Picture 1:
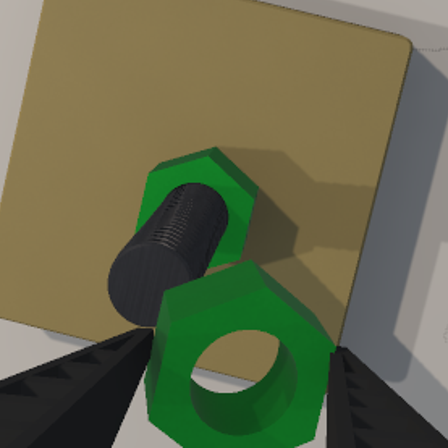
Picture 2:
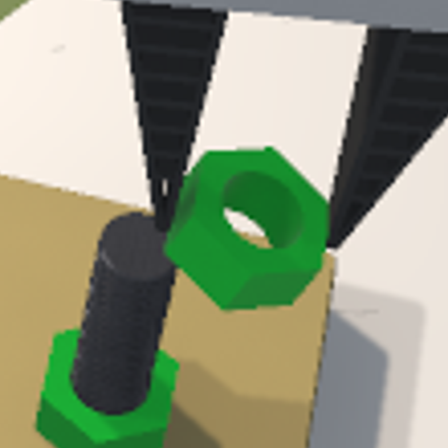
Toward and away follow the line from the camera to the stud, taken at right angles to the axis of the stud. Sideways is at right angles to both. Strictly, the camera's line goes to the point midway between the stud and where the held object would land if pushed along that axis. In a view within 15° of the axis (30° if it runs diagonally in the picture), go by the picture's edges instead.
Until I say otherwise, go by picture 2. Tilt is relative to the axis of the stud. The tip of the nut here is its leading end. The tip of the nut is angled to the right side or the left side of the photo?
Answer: It is angled to the left side.
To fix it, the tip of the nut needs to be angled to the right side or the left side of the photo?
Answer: It needs to be angled to the right side.
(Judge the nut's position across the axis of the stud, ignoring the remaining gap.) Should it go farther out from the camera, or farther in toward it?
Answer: Farther out from the camera, 2 mm.
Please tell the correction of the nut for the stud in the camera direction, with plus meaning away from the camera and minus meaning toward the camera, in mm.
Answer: +2 mm
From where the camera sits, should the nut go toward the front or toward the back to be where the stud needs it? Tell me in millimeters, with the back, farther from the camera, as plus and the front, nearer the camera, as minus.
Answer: +2 mm
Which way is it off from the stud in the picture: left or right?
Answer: Right
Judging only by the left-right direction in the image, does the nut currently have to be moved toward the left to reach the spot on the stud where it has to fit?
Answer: Yes
